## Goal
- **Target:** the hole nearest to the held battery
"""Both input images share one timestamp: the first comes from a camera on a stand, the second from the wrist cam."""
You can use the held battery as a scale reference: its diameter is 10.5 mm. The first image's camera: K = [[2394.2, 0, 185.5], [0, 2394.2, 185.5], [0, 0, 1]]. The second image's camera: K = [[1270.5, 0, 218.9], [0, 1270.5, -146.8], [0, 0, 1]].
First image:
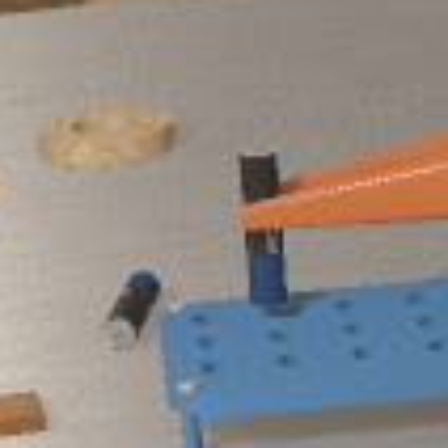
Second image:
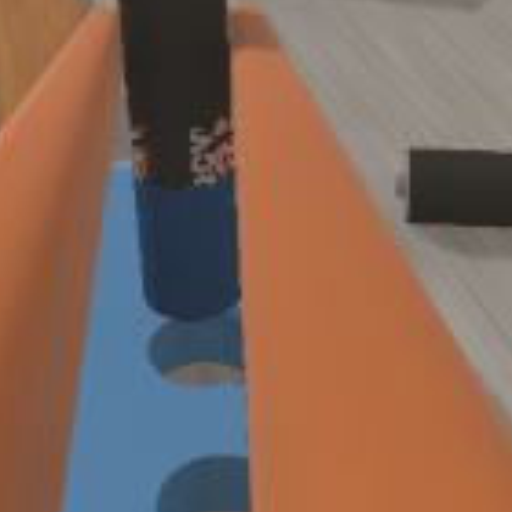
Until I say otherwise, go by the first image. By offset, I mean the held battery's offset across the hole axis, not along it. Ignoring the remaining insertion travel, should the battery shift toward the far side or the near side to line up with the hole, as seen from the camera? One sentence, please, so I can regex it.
It should shift toward the far side.
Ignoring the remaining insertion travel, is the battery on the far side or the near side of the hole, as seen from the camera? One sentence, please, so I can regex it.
It is on the near side.
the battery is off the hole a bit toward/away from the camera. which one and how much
toward, 1 mm
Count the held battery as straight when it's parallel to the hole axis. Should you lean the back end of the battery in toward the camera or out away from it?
away
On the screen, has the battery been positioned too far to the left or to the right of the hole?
It has been positioned too far to the left.
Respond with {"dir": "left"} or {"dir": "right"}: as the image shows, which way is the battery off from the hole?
{"dir": "left"}
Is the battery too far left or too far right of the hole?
left
